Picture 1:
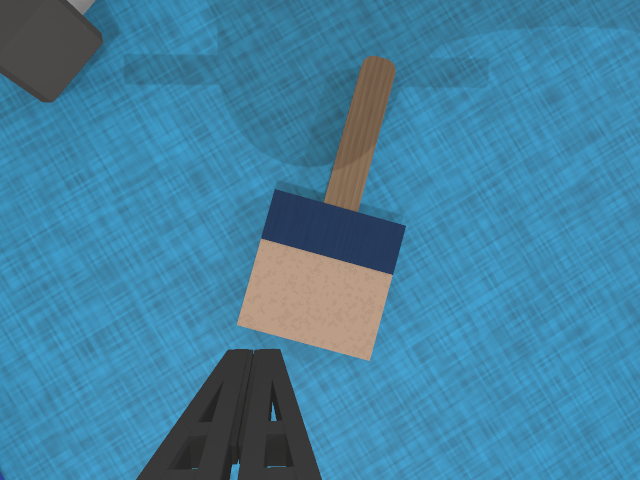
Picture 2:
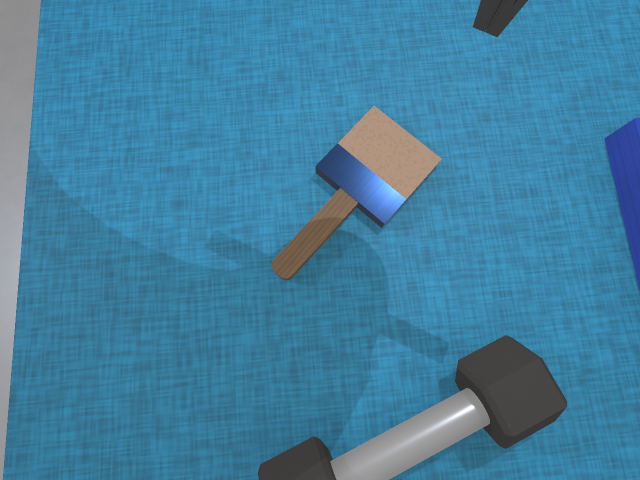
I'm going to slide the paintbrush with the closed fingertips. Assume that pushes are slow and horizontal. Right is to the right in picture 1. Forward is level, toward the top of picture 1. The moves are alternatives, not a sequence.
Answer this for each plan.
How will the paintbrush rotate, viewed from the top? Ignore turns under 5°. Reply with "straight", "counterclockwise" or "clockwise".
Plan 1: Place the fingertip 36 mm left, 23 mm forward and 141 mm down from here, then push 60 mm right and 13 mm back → counterclockwise
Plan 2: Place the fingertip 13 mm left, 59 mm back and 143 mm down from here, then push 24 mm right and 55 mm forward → straight
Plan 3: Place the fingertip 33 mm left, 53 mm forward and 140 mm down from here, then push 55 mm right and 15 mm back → straight
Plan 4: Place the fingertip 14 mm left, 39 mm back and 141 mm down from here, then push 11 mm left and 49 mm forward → clockwise
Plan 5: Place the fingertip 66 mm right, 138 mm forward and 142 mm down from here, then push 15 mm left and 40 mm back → straight
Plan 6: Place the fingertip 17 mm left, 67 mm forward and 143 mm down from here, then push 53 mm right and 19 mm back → clockwise
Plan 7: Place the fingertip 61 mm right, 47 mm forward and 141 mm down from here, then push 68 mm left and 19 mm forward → counterclockwise
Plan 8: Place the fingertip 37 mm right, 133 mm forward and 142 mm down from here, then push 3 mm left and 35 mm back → straight
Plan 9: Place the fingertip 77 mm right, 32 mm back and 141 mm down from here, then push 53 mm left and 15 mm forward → clockwise
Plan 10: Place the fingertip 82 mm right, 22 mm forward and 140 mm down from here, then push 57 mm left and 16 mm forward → straight
